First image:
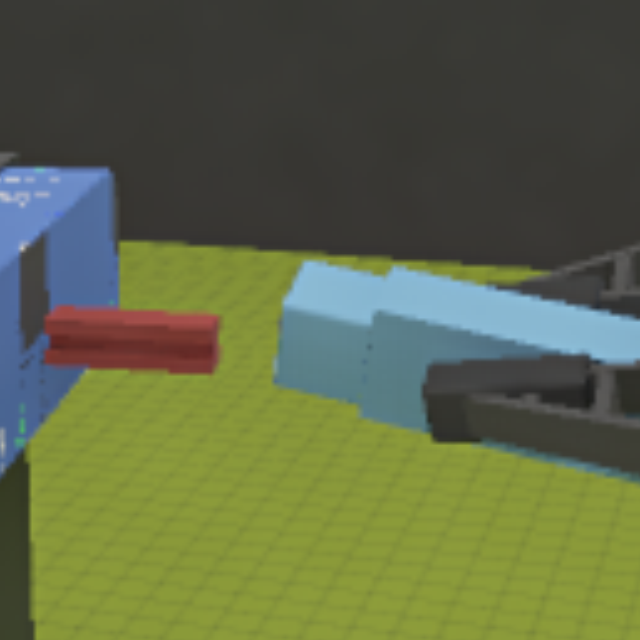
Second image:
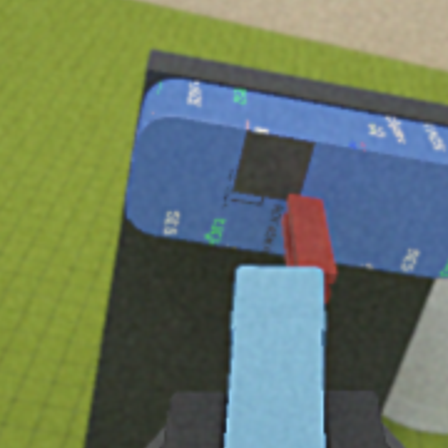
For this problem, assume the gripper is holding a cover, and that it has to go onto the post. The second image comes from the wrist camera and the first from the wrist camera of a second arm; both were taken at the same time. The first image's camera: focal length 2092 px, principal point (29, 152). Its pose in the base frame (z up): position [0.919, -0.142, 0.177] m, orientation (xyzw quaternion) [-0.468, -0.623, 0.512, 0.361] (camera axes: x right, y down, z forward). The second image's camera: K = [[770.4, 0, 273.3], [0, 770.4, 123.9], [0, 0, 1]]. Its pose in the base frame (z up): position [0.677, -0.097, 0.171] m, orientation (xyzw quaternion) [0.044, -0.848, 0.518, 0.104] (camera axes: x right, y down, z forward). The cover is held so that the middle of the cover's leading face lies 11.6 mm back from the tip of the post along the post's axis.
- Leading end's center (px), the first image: (289, 321)
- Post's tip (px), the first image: (216, 344)
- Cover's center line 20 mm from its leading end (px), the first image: (438, 356)
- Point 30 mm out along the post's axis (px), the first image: (435, 357)
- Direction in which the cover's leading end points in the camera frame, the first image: [-0.94, -0.20, 0.28]
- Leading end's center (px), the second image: (279, 295)
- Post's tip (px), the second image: (313, 286)
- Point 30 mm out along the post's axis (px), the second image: (334, 425)
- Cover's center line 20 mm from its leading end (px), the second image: (276, 408)
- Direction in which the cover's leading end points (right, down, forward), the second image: [0.03, -0.59, 0.81]
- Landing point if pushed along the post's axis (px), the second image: (275, 250)
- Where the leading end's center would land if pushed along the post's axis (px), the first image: (203, 317)
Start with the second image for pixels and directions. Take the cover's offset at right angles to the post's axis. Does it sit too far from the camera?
No.
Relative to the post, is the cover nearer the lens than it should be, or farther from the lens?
Nearer
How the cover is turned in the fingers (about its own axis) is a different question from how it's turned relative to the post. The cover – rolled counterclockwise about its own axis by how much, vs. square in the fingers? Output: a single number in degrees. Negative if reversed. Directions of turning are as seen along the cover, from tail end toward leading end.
0
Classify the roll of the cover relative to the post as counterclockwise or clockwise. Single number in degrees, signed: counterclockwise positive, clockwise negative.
13
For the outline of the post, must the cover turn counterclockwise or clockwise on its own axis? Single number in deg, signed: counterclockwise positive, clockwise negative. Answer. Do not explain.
-13
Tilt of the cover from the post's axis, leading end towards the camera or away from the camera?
Towards
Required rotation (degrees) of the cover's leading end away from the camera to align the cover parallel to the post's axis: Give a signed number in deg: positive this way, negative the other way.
8
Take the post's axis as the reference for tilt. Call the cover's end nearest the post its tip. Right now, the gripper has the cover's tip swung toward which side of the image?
Right
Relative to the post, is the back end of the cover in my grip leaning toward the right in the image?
No
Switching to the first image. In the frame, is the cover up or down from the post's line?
It's up from the line in the frame.
